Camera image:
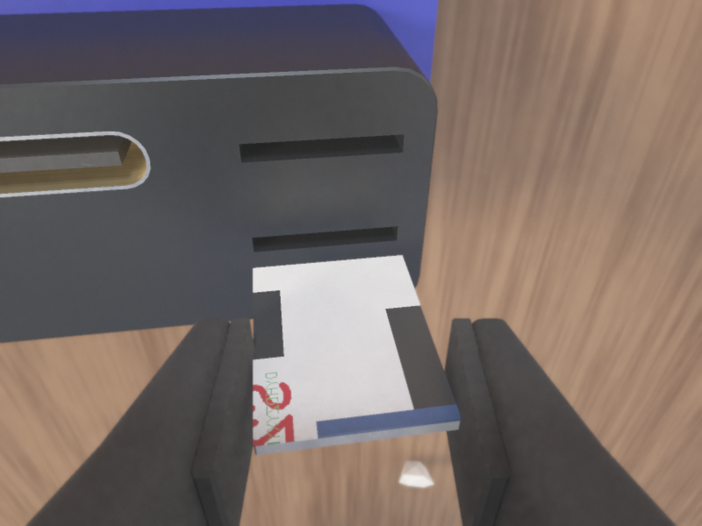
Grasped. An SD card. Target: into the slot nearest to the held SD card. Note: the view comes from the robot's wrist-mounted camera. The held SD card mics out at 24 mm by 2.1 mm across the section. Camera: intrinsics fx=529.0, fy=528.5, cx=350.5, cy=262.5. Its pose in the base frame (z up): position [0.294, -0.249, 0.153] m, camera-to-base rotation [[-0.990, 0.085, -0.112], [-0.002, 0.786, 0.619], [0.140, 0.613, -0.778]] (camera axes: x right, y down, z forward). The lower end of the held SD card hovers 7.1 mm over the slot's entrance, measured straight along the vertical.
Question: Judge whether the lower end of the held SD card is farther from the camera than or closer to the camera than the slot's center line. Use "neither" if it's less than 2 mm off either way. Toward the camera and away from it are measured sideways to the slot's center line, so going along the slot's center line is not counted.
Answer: neither
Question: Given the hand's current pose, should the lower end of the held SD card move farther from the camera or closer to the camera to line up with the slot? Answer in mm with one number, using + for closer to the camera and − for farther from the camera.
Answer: 0.2
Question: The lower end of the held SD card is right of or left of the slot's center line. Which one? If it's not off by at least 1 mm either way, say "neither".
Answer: neither
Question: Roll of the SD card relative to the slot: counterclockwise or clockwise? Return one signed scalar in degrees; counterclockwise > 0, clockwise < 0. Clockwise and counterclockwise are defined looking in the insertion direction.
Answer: 0
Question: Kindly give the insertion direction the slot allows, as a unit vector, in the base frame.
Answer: [0.00, 0.00, -1.00]
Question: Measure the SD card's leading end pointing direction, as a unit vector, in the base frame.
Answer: [0.00, 0.00, -1.00]
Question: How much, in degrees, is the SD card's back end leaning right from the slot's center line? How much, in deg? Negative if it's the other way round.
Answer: 0
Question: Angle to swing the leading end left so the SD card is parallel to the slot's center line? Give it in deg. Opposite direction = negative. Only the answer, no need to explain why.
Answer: 0
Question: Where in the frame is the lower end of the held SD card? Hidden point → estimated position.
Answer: [328, 266]
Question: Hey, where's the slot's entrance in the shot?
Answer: [326, 239]
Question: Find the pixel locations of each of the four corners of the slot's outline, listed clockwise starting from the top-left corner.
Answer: [251, 237], [397, 226], [396, 240], [253, 252]
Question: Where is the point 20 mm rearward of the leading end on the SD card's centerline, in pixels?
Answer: [345, 359]
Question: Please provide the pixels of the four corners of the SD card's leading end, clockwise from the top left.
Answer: [253, 267], [401, 254], [401, 264], [254, 277]
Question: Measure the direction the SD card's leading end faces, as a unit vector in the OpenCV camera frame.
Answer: [-0.14, -0.61, 0.78]
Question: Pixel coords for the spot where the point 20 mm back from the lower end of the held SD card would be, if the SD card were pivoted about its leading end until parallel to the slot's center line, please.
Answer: [345, 359]
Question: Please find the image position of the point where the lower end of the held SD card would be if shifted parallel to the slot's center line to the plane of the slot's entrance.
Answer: [324, 240]
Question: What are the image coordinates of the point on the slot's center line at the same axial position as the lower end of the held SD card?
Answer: [330, 264]
